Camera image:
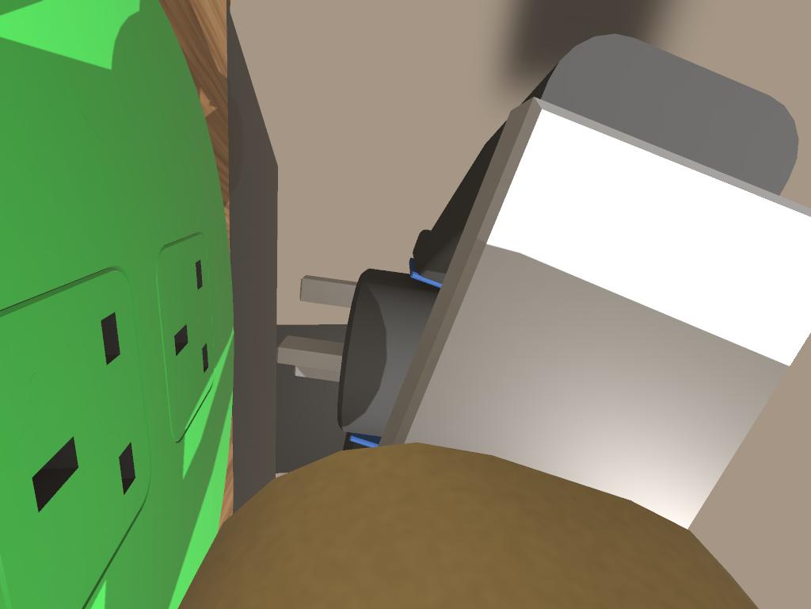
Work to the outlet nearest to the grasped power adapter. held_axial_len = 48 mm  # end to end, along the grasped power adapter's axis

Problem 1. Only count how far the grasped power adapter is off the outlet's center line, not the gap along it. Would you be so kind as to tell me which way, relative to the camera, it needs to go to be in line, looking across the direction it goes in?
Toward the camera

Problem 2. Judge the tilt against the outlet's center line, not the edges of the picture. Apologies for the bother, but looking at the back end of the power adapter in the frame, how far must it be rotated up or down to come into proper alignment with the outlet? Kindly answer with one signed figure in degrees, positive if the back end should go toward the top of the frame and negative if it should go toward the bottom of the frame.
+8.5°

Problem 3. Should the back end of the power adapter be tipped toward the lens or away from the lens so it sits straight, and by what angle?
Away from the lens, 8.2°

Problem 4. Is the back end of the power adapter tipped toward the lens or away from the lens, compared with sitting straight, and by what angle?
Toward the lens, 8.2°

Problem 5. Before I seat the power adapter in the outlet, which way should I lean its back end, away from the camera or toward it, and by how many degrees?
Away from the camera, by 8.2 degrees.

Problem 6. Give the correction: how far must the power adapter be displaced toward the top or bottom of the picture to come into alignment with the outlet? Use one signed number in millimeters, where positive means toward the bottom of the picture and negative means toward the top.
-2.4 mm
